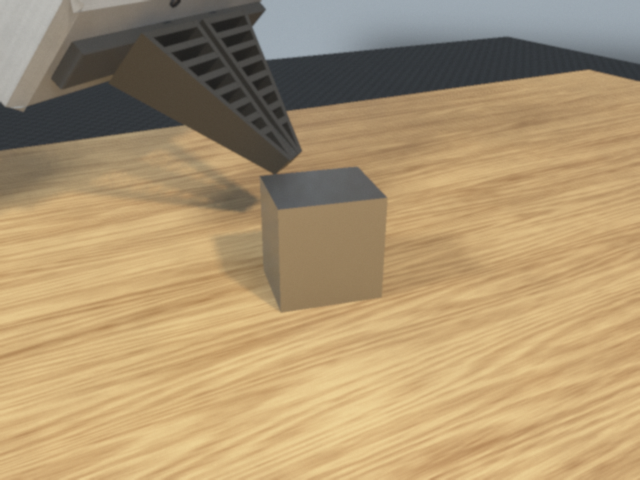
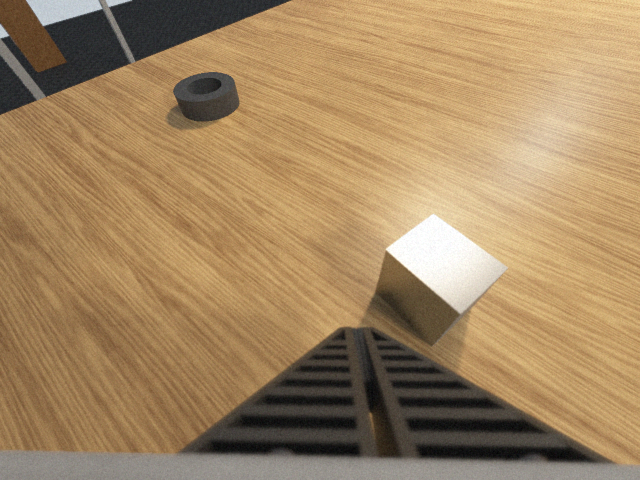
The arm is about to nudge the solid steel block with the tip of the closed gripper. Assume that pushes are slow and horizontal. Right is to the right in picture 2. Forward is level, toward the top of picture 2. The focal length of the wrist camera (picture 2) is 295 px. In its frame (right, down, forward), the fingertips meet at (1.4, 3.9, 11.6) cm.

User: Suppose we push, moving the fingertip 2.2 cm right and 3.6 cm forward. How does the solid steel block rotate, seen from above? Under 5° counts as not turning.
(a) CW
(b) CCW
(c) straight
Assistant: a
